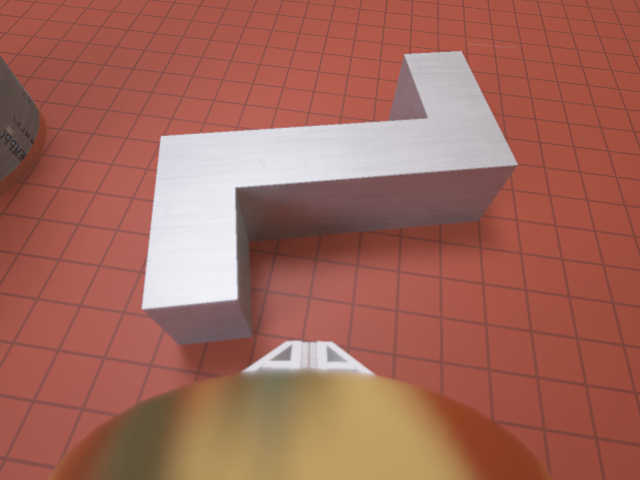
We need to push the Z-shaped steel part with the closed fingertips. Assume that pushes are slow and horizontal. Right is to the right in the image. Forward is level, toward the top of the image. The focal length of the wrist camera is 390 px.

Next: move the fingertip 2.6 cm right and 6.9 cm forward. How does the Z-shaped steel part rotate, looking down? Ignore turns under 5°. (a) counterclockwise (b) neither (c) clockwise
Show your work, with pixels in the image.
The push goes from (309, 349) to (382, 158).
In the image, it goes mostly up.
The center of mass is at (335, 182). Projected to the push's height, it's at (334, 188).
The push's line passes right of the center of mass.
Pushing up, right of the center of mass, turns it counterclockwise.
Answer: a

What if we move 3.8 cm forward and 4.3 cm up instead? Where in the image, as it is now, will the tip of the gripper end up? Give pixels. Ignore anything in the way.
(312, 130)

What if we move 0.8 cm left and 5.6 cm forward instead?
(288, 185)
